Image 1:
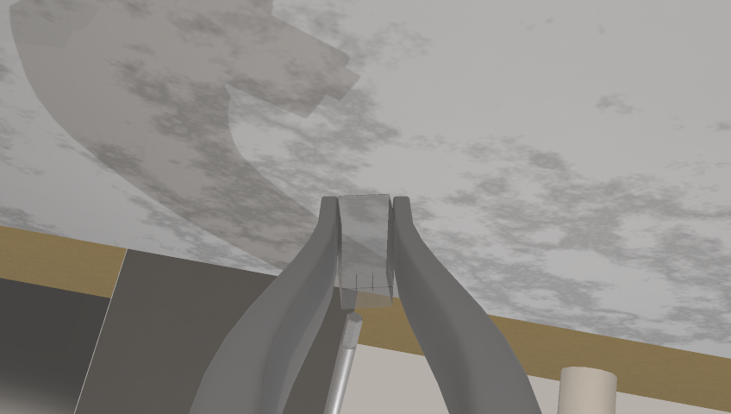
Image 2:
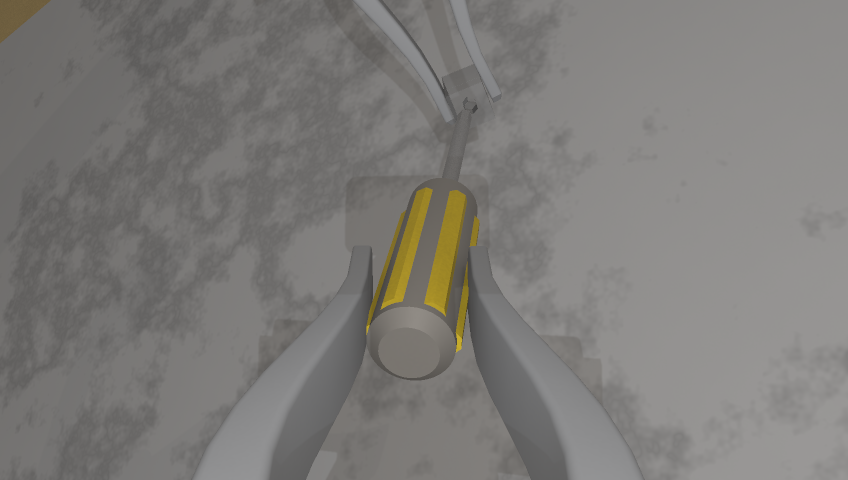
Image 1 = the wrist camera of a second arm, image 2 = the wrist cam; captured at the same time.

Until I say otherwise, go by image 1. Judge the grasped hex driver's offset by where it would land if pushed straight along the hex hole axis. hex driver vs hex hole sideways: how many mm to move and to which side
2.5 mm, right
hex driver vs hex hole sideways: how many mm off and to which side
2.5 mm, left
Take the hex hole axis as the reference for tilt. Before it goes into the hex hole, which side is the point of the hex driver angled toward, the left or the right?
It's angled toward the right.
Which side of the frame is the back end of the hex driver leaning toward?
Left
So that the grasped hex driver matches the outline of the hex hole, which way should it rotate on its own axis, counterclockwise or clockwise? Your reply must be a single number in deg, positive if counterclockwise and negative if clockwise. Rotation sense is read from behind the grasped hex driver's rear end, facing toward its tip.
1.9
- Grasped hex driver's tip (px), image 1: (355, 317)
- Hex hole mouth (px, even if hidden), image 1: (364, 290)
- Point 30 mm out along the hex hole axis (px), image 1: (362, 369)
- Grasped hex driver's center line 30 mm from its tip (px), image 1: (336, 391)
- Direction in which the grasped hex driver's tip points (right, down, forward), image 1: [0.19, -0.83, -0.53]
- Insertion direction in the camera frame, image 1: [0.02, -0.83, -0.55]
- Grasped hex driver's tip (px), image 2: (465, 115)
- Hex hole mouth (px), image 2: (470, 107)
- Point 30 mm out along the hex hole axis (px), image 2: (478, 134)
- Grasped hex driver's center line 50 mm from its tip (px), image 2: (450, 177)
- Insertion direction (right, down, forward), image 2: [-0.03, -0.43, 0.90]
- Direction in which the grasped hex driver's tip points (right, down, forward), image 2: [0.13, -0.49, 0.87]
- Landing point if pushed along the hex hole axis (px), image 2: (463, 108)
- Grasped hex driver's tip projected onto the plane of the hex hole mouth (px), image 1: (355, 293)
